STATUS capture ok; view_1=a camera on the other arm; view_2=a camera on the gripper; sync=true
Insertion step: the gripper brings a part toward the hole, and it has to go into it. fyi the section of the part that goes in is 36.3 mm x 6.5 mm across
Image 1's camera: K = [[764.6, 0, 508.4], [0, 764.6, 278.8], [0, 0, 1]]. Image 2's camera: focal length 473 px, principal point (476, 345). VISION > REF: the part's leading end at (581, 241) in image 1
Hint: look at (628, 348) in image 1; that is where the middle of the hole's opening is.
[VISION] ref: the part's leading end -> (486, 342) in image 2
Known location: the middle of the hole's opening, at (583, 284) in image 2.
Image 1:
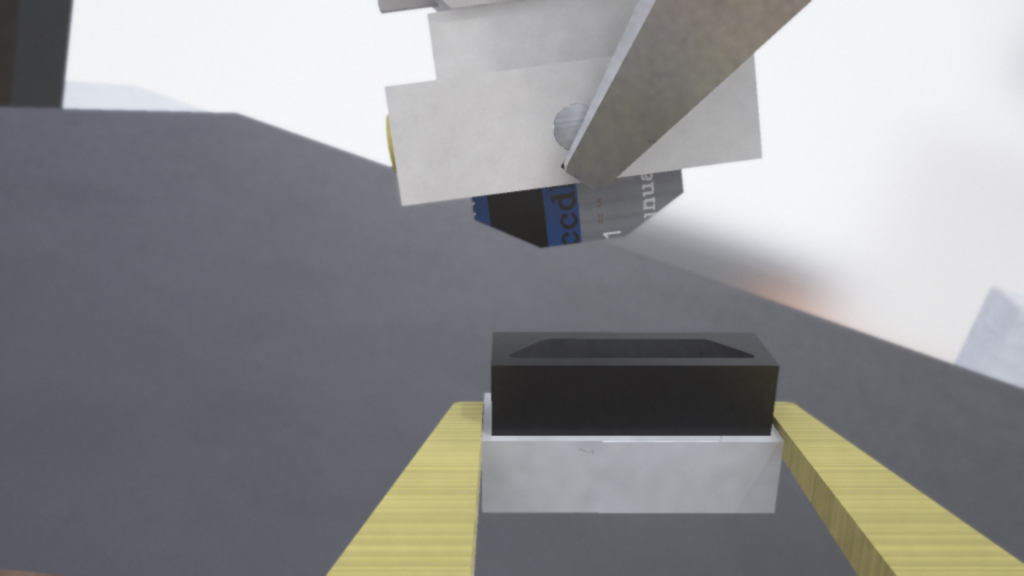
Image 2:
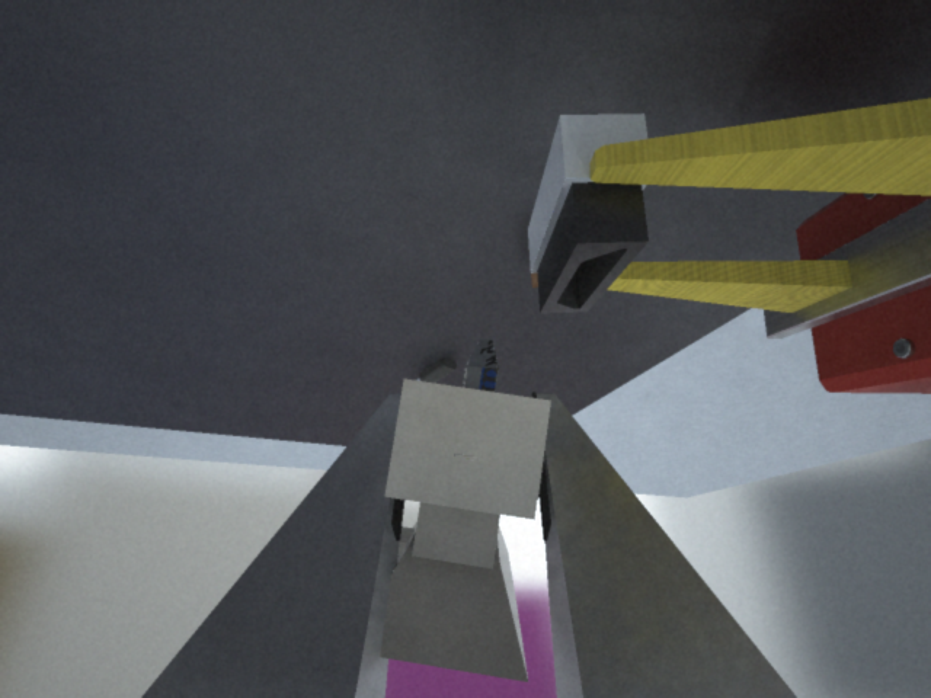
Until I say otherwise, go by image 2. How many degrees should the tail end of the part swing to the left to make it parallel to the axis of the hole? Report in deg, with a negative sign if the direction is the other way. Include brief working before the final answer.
Leading end at (486, 342)
50 mm back along its center line: (452, 572)
If it were straight, that would be at (496, 585)
The difference has a component of 47.4 px to the left
At about 4.78 px/mm, that's 47.4 / 4.78 = 9.9 mm
Its tail end leans asin(9.9 / 50) = 11° that way, so its leading end points to the right
Answer: -11

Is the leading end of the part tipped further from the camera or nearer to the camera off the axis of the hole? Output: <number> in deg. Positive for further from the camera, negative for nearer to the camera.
-6

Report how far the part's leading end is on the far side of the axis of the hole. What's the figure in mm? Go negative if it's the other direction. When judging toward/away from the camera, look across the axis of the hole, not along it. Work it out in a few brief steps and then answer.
Image 2: leading end at (486, 342), hole at (583, 284)
Image 1: leading end at (581, 241), hole at (628, 348)
Let g be the gap along the axis, d the offset away from image 2's camera, and s the offset to the right in image 2
s ≈ -22.1 mm
In image 2 it looks 10.2 mm out along the axis: 0.95 g + 0.32 d + 0.04 s = 10.2
In image 1 it looks -9.3 mm across the axis (right is positive): -0.95 d + 0.32 s = -9.3
Solving: g = 10.9 mm, d = 2.3 mm
Answer: 2.3

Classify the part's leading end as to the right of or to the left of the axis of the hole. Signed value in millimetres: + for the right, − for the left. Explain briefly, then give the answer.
Leading end at (486, 342), hole at (583, 284)
Gap along the axis ≈ 10.9 mm
Pushed straight in, it lands at (484, 295)
Its miss has a component of 99.8 px to the left
Scale that way ≈ 4.52 px/mm
Offset = 99.8 / 4.52 = 22.1 mm
Answer: -22.1

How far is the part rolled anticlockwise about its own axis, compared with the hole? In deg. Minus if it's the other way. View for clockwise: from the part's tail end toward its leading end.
2

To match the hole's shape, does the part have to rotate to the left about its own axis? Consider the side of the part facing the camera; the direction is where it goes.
no
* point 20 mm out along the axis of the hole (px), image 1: (635, 222)
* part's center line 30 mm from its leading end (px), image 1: (561, 68)
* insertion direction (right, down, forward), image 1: [0.00, 0.95, 0.33]
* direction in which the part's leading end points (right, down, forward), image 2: [0.15, -0.98, 0.09]
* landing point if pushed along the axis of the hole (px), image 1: (579, 299)
